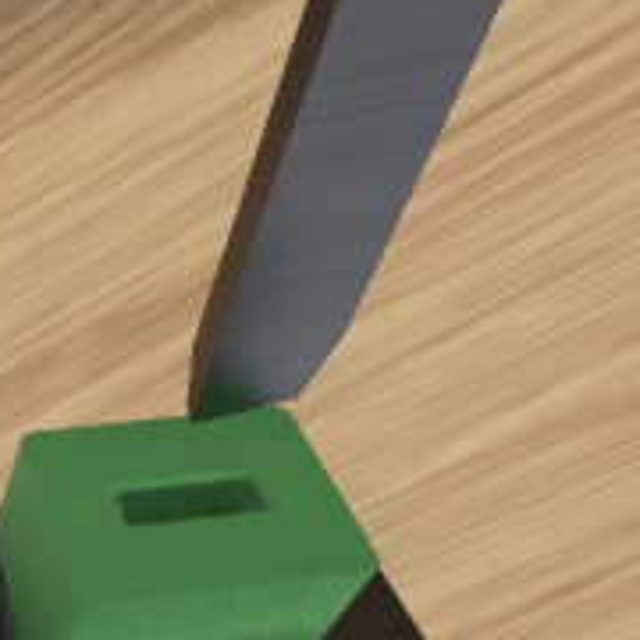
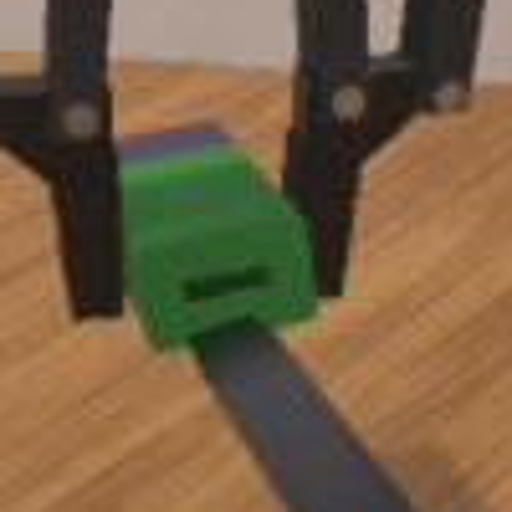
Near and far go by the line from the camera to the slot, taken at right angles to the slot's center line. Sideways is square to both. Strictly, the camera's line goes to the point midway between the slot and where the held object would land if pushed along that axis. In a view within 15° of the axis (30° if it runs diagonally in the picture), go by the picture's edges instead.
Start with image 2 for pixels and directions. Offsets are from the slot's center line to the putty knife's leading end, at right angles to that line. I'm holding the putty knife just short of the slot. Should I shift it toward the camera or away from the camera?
I should shift it toward the camera.
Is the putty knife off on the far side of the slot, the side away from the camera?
Yes
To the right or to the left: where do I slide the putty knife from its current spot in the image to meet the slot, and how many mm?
To the right, 4.0 mm
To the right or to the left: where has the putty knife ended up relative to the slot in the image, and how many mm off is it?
To the left, 4.0 mm
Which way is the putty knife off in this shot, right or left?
It's off to the left.
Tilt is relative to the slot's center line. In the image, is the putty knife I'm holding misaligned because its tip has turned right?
No
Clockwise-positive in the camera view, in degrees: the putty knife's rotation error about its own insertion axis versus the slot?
-6°
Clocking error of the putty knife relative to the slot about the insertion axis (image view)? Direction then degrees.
CCW 6 deg
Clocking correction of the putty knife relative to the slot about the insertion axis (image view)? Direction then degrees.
CW 6 deg
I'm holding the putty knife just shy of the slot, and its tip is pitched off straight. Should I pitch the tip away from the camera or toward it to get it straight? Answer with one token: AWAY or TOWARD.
AWAY
